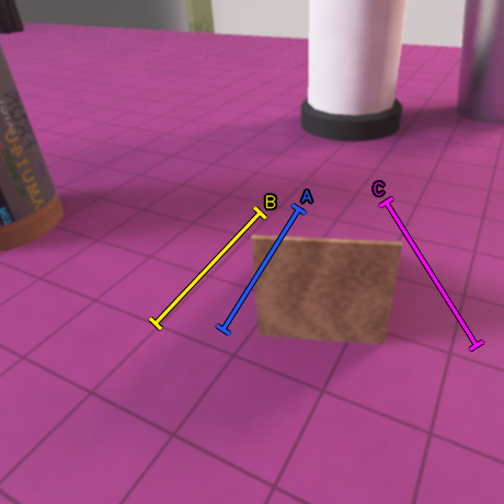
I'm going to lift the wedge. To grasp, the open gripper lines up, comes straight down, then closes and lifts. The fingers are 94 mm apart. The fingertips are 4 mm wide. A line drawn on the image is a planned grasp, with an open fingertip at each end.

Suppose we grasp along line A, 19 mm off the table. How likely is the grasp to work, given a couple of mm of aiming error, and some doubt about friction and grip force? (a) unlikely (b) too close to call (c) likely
a
